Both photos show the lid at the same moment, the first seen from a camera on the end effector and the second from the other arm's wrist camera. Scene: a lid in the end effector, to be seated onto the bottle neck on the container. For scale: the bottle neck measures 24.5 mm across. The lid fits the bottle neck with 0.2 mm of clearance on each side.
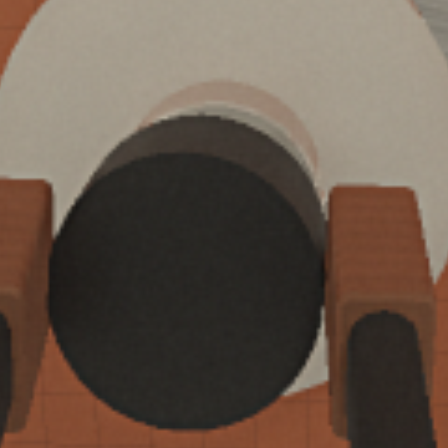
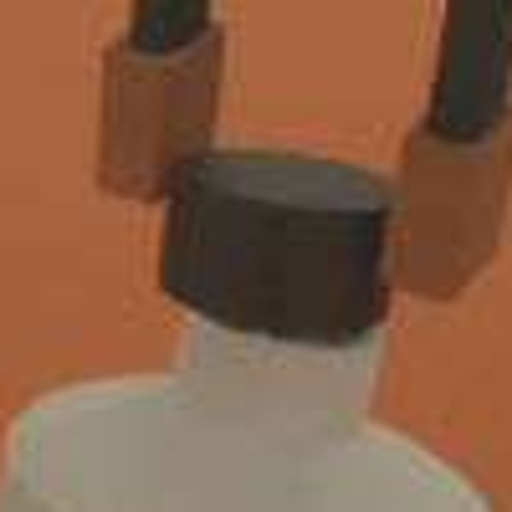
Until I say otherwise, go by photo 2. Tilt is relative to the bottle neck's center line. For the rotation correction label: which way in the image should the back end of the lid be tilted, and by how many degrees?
Right, 3°
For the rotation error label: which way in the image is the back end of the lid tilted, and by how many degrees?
Left, 3°
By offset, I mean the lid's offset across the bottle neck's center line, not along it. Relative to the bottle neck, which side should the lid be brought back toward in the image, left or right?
Right
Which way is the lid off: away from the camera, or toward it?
toward
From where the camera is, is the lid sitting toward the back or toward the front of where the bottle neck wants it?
front
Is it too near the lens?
Yes
